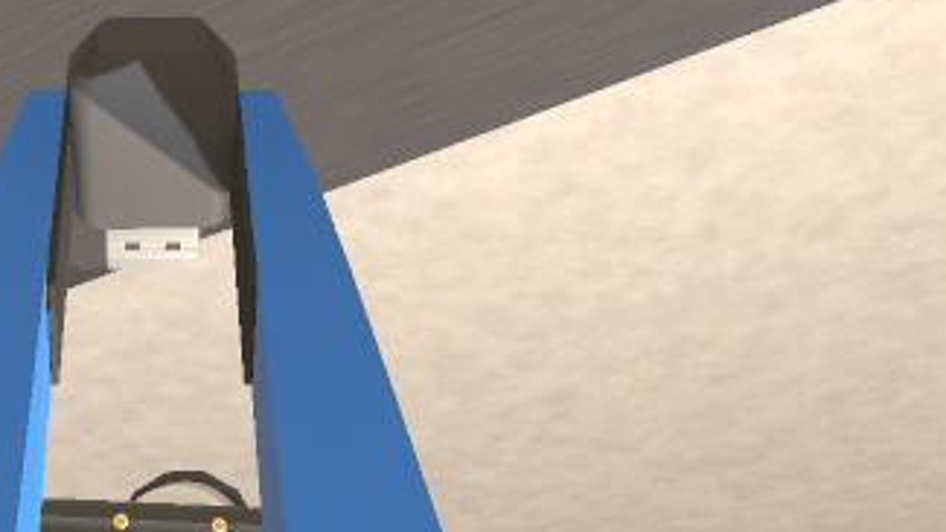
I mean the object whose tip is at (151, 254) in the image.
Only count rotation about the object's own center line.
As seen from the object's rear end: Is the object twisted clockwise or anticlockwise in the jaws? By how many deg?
1° anticlockwise

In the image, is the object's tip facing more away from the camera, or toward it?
Away
